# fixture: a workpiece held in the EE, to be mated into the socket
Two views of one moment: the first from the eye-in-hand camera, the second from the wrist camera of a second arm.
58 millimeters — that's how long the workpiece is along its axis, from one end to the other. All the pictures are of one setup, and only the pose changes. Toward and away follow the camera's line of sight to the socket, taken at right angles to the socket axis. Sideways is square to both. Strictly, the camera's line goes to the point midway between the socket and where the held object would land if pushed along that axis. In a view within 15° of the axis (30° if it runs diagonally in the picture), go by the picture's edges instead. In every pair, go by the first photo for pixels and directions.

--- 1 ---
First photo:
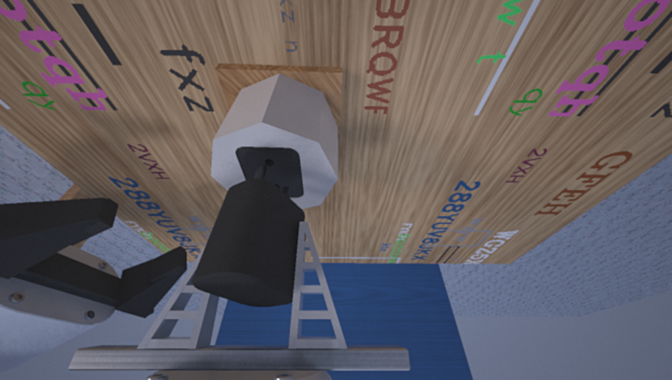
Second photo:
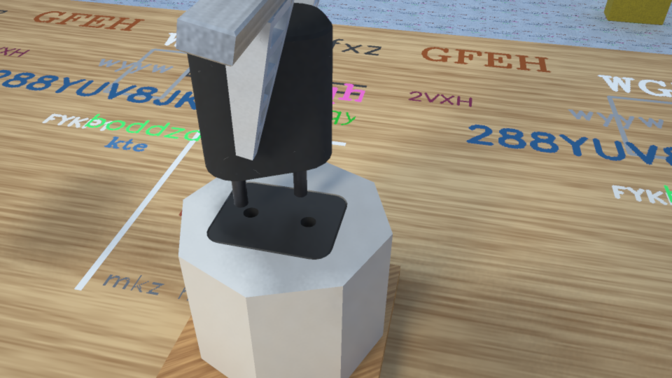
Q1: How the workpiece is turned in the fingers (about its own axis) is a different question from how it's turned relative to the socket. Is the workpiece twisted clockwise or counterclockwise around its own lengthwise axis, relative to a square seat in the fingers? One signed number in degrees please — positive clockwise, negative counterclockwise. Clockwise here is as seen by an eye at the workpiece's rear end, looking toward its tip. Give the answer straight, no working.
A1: -27.6
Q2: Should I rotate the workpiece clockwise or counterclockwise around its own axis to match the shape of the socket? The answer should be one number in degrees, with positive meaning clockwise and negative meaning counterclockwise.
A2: +29.5
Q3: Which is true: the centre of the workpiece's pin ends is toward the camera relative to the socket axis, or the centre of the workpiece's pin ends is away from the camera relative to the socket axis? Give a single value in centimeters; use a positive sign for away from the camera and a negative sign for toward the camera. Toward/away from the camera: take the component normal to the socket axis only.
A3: -0.4
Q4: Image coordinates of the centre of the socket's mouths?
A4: [272, 175]
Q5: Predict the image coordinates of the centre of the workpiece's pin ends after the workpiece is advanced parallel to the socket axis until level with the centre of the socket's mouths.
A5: [276, 171]

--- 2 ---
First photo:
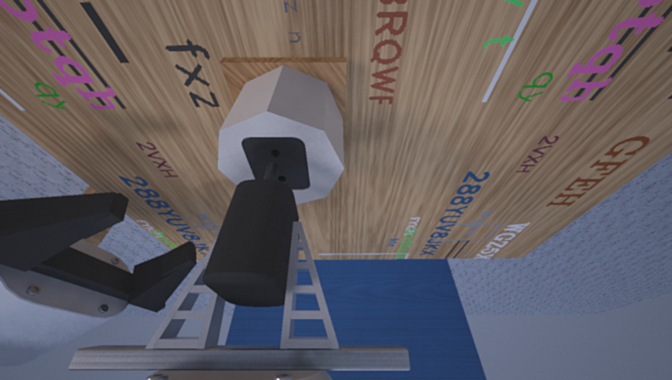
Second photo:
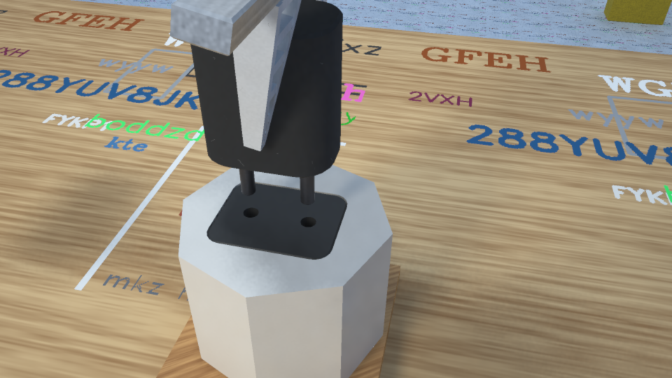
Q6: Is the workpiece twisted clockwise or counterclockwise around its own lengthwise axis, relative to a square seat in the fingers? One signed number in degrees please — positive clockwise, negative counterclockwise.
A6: 0.0
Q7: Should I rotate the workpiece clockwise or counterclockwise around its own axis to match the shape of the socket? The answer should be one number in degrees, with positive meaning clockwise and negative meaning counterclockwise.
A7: 0.0
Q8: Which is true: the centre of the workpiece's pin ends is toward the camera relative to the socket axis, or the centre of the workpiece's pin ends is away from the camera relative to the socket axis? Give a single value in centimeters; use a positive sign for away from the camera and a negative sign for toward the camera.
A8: 0.0
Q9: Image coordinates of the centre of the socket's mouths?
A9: [279, 166]
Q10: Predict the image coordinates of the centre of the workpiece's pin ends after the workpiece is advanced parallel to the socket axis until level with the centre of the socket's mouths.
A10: [279, 166]

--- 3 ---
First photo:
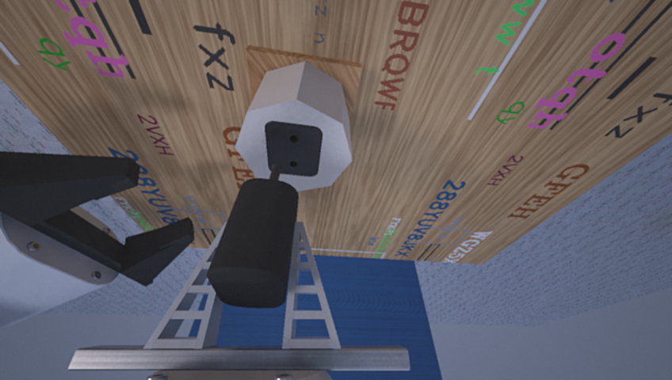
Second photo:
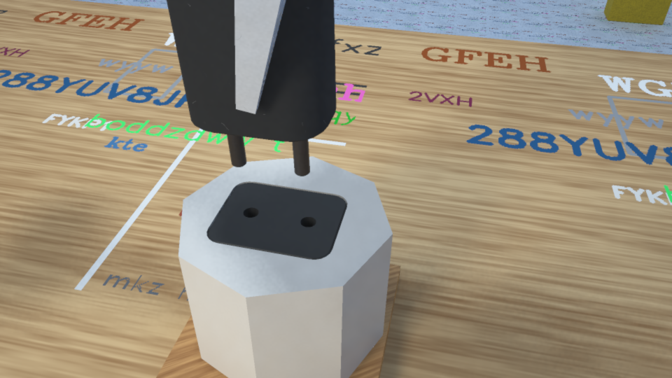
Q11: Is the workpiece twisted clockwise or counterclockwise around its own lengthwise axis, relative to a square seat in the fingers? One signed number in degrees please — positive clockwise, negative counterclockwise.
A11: +10.0
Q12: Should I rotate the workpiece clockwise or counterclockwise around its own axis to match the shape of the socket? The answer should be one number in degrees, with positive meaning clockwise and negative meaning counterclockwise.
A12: -1.5
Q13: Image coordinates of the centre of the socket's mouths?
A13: [293, 152]
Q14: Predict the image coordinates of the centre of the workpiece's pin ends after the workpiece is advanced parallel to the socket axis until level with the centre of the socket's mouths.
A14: [283, 151]
